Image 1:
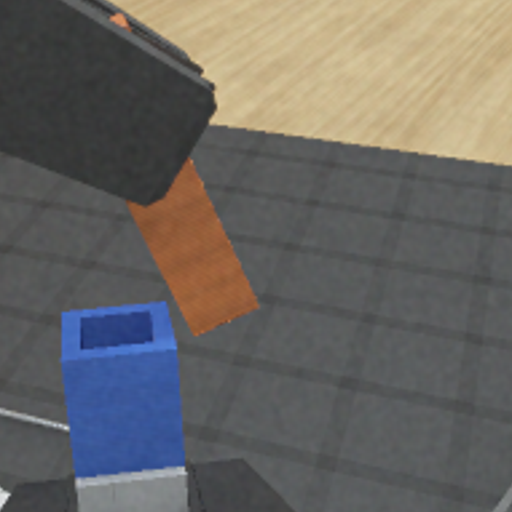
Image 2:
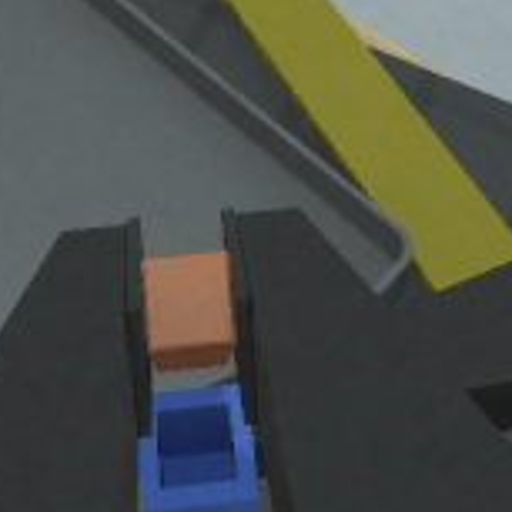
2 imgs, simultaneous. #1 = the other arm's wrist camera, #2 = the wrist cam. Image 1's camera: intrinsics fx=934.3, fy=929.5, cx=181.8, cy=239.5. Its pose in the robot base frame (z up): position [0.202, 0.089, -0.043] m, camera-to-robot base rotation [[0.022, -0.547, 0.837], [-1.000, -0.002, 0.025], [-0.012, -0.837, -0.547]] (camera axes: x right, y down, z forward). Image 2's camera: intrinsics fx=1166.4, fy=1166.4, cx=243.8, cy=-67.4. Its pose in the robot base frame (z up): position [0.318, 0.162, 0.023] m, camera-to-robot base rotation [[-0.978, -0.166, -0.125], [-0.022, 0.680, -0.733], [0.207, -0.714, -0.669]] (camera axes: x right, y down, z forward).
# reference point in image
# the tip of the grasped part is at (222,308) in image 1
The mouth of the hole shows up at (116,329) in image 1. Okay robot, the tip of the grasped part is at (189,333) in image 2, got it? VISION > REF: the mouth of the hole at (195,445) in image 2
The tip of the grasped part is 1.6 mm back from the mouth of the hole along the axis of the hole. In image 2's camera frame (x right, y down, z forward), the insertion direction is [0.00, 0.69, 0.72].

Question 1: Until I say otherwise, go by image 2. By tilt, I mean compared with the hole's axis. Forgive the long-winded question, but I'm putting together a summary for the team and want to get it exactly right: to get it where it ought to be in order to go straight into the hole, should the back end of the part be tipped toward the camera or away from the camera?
Away
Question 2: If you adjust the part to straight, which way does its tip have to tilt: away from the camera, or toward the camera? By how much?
Toward the camera, 21 degrees
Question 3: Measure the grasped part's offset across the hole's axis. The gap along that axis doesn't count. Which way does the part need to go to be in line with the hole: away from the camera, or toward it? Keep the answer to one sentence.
It needs to go toward the camera.
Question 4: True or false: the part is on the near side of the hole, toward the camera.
False
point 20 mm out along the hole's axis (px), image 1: (101,180)
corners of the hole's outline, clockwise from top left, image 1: (79,317), (150,310), (155,342), (80,350)
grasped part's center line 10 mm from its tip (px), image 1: (190,243)
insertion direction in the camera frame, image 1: [0.06, 0.93, 0.36]
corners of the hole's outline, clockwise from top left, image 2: (155,411), (229,403), (237,479), (160,489)
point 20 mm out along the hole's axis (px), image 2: (189,376)
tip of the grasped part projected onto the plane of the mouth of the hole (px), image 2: (189,338)
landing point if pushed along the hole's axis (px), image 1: (222,319)
